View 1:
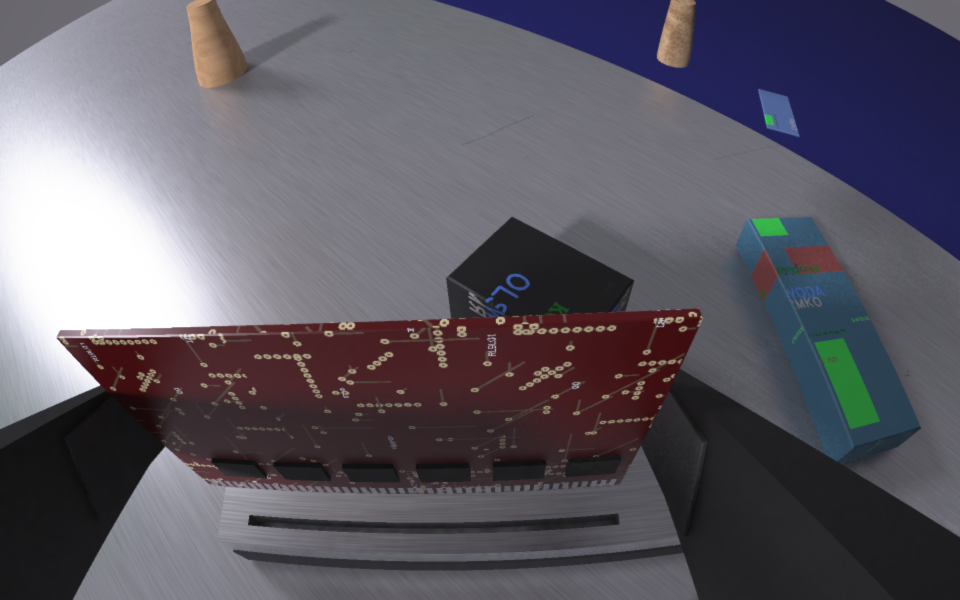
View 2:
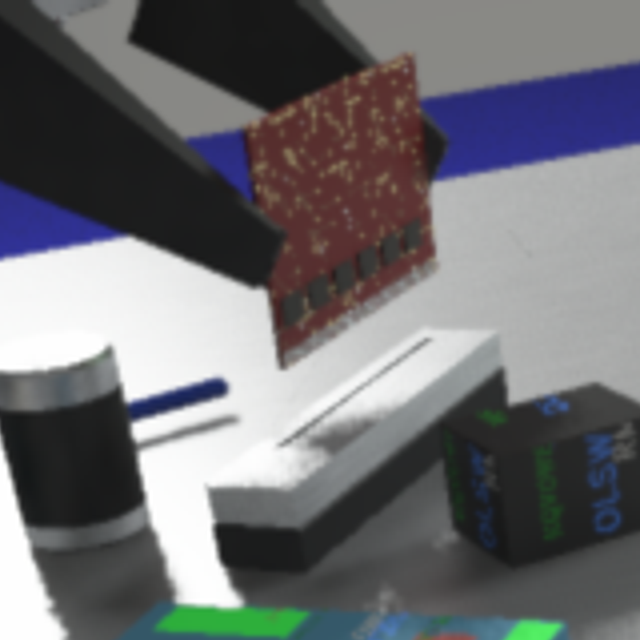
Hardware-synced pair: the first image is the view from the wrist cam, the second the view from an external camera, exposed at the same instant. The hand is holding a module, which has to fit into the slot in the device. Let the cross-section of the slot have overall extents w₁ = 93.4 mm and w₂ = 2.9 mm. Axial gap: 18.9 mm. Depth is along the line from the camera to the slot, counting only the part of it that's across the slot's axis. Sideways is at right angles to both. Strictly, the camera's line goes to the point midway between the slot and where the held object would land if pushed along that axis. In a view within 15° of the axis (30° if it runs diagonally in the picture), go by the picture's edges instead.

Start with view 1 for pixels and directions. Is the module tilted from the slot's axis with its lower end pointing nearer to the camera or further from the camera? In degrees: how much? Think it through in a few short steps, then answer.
If it were straight, the module would be seen about 20° from end-on
It's seen about 22° from end-on
Its rear end leans 22 - 20 = 2° further from the camera, so its lower end points nearer to the camera
Answer: 2° nearer
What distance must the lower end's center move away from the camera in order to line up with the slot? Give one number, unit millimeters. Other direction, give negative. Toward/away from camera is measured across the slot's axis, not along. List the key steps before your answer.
View 1: lower end at [403, 490], slot at [426, 528]
View 2: lower end at [363, 317], slot at [357, 390]
Let g be the gap along the axis, d the offset away from view 1's camera, and s the offset to the right in view 1
s ≈ -0.9 mm
In view 1 it looks 9.4 mm out along the axis: 0.27 g + 0.96 d + 0.01 s = 9.4
In view 2 it looks 18.3 mm out along the axis: 0.96 g - 0.01 d - 0.29 s = 18.3
Solving: g = 18.8 mm, d = 4.5 mm
Answer: -4.5
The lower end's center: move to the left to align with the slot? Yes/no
no
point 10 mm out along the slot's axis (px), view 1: [421, 517]
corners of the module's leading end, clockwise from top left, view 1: [220, 479], [608, 478], [609, 485], [219, 486]
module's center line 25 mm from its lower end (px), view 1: [380, 442]
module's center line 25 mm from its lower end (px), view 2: [350, 222]
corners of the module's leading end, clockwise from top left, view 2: [283, 368], [429, 273], [434, 273], [288, 368]
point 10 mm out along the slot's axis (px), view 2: [352, 353]
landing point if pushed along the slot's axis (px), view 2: [374, 387]
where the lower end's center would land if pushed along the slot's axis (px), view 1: [415, 514]
